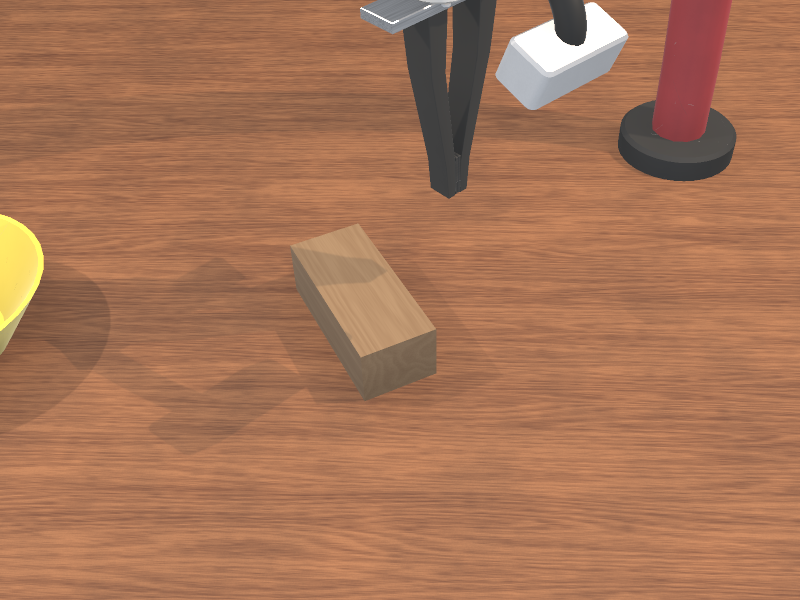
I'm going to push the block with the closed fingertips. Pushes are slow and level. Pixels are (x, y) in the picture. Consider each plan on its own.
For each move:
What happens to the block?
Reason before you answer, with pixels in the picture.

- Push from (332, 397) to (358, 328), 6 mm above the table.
Center of mass: (361, 307)
Looking along the push, its line passes 1 mm left of the center of mass.
The fingertip meets that side 50° from head-on, so it slides along it, and the force ends up right of the center of mass.
That turns it counterclockwise.
Answer: It slides, and turns counterclockwise by about 15° (seen from above).

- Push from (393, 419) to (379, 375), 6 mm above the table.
Center of mass: (361, 307)
The line of the push goes through the center of mass.
That leaves almost no lever to turn it.
Answer: It slides along with almost no turn.

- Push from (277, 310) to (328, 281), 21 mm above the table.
Center of mass: (361, 307)
Looking along the push, its line passes 33 mm left of the center of mass.
Pushing on the left turns it clockwise.
Answer: It slides, and turns clockwise by about 25° (seen from above).

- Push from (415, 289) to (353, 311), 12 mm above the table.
Center of mass: (361, 307)
Looking along the push, its line passes 7 mm right of the center of mass.
Pushing on the right turns it counterclockwise.
Answer: It slides, and turns counterclockwise by about 20° (seen from above).

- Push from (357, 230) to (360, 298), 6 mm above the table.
Center of mass: (361, 307)
The line of the push goes through the center of mass.
That leaves almost no lever to turn it.
Answer: It slides along with almost no turn.
